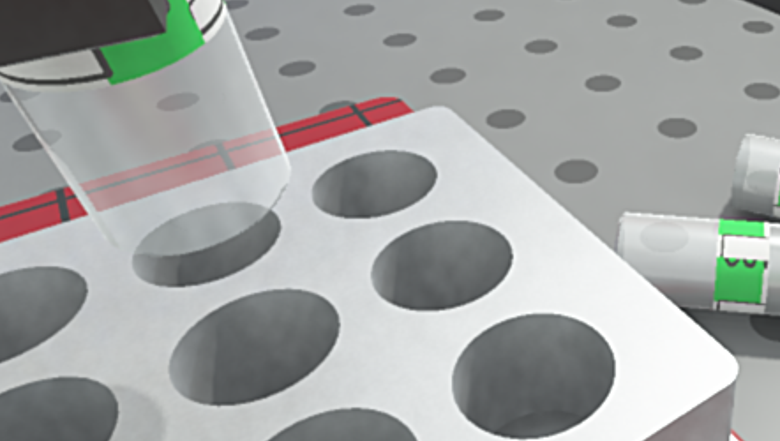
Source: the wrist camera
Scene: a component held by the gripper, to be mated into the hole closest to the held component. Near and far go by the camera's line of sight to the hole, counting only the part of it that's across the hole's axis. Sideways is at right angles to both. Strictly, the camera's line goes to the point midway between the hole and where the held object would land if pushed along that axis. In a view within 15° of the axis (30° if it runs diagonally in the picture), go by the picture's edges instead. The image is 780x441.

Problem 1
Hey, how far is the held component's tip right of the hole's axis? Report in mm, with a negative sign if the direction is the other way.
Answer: -0.4

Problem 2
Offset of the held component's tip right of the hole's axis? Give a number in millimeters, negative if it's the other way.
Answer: -0.4

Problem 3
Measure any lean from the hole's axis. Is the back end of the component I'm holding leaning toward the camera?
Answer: Yes.

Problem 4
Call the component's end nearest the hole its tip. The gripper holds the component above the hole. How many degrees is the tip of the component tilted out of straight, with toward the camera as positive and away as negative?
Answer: -7°

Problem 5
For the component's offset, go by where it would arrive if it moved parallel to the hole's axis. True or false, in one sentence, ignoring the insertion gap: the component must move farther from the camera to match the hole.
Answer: False, it must not move farther from the camera.

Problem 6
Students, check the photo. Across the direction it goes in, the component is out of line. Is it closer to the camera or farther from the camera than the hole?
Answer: Farther

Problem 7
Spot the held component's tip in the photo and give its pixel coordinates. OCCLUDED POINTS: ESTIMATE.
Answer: [200, 195]

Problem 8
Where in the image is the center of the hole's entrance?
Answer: [257, 342]

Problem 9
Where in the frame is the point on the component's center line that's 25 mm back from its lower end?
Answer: [125, 53]

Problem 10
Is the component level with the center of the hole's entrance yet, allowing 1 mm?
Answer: No

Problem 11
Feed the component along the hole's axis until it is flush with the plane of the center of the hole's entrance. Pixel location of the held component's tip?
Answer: [252, 337]

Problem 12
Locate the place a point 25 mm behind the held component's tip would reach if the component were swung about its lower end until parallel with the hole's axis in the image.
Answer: [142, 38]
